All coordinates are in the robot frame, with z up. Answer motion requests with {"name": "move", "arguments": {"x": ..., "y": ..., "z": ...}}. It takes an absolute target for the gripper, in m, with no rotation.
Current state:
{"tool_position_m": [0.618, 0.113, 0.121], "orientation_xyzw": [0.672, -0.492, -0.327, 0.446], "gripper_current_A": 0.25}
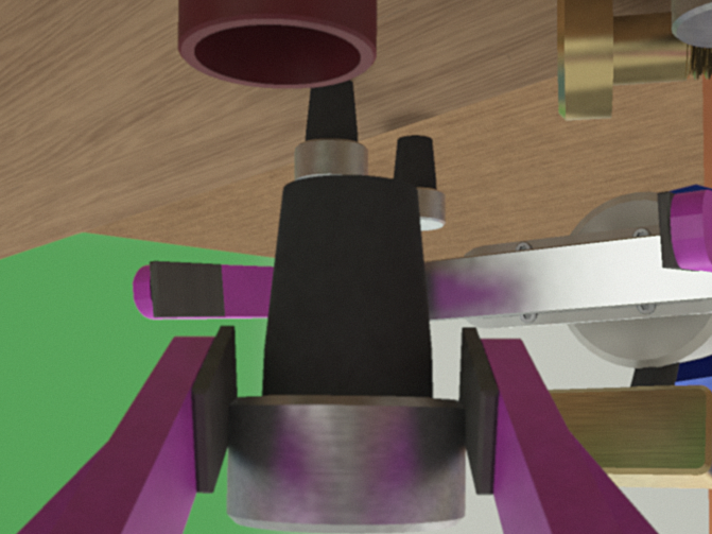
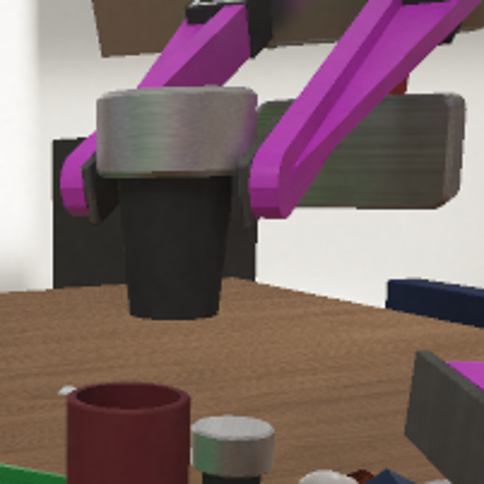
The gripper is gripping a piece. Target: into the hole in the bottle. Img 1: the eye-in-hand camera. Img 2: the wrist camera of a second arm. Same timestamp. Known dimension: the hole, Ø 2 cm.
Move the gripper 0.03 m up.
{"name": "move", "arguments": {"x": 0.618, "y": 0.113, "z": 0.151}}
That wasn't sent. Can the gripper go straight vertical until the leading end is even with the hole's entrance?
{"name": "move", "arguments": {"x": 0.618, "y": 0.113, "z": 0.105}}
